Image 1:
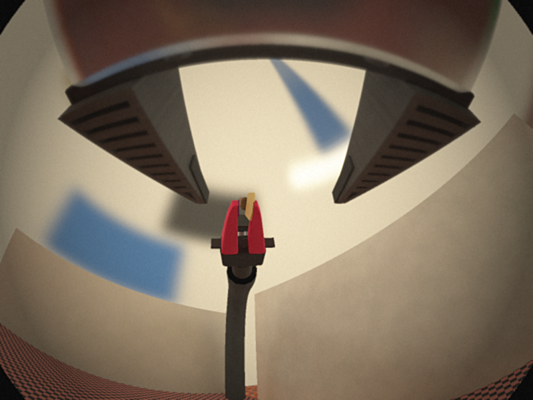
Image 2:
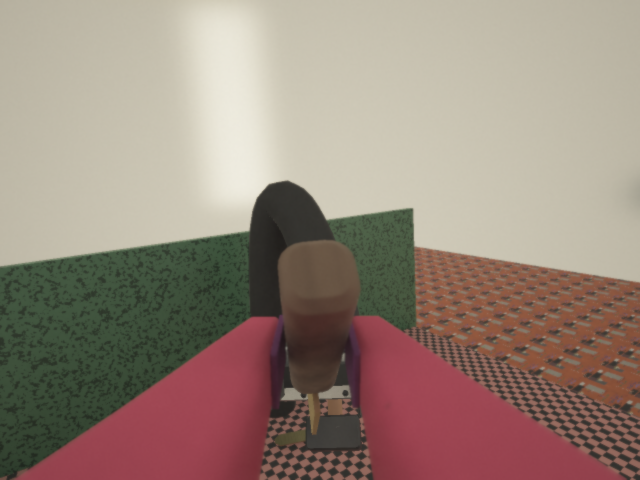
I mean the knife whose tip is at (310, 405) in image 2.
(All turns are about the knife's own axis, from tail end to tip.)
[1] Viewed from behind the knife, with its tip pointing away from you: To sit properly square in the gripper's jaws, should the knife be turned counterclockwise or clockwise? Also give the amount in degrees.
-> 7 deg clockwise
